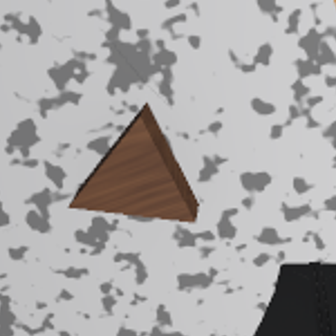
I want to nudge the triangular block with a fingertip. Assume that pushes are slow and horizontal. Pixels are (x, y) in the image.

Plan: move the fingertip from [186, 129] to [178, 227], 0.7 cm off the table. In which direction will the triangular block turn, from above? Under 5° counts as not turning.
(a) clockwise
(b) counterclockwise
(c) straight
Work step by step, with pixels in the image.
In the image, it goes mostly down.
The center of mass is at [138, 175].
The push's line passes right of the center of mass.
Pushing down, right of the center of mass, turns it clockwise.
Answer: a
